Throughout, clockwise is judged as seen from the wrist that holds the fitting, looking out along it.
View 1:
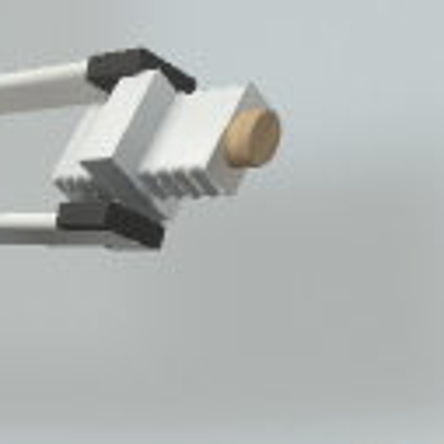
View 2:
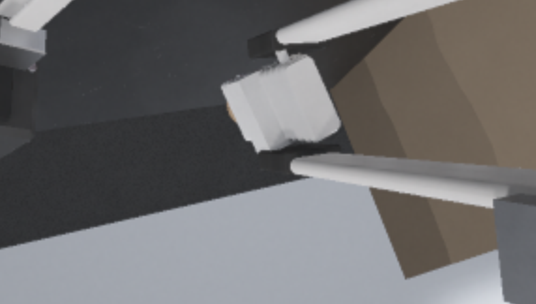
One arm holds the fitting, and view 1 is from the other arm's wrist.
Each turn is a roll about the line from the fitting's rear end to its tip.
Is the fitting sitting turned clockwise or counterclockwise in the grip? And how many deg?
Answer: Counterclockwise, 20°
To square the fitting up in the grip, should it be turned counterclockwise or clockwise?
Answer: Clockwise
